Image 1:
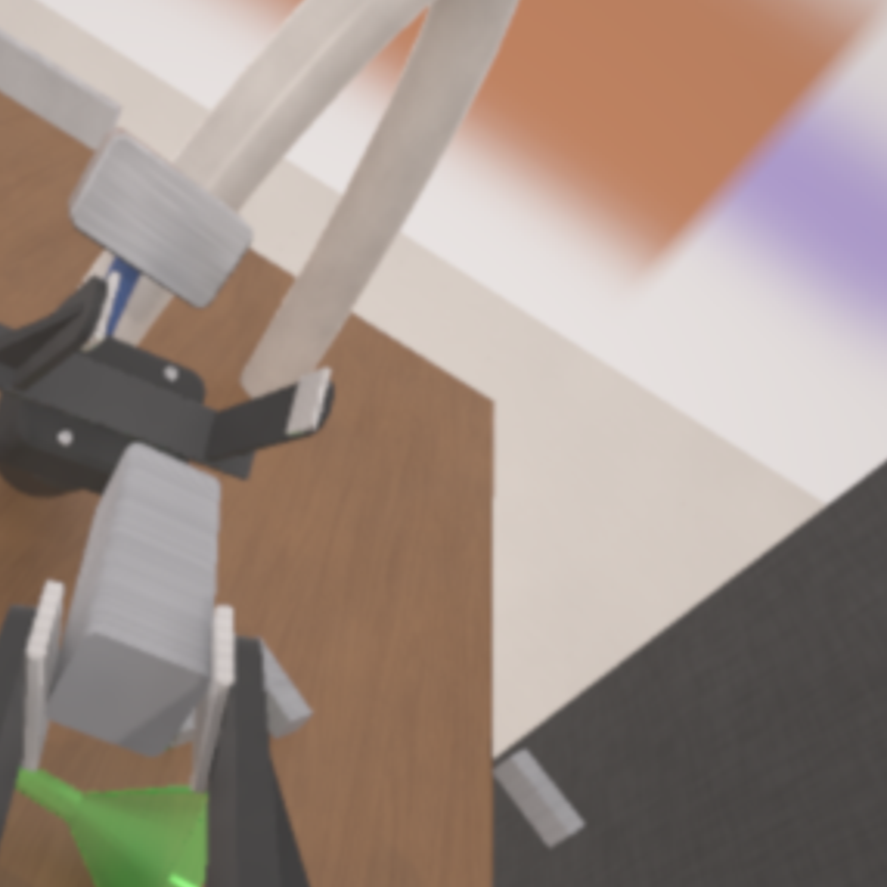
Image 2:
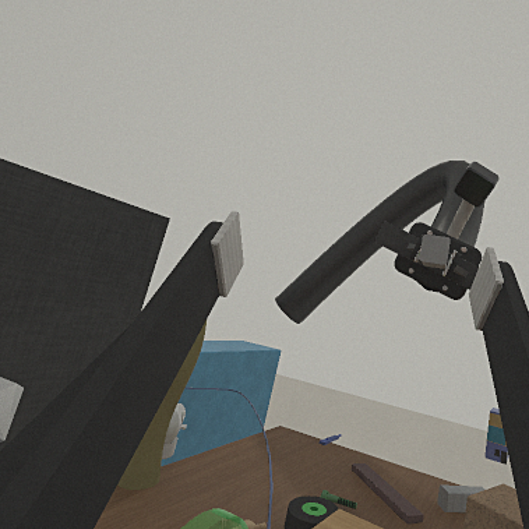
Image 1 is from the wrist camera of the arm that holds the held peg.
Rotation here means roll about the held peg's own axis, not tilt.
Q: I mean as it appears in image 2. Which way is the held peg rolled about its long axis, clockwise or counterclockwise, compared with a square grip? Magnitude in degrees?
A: Counterclockwise, 17.8 deg

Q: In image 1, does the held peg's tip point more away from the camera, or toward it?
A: Away

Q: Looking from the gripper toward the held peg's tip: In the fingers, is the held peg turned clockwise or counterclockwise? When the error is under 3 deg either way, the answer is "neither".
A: Clockwise

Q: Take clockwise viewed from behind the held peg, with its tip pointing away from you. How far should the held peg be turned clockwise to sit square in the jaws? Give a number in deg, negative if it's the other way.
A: -17.8

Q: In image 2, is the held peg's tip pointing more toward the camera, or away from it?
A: Toward
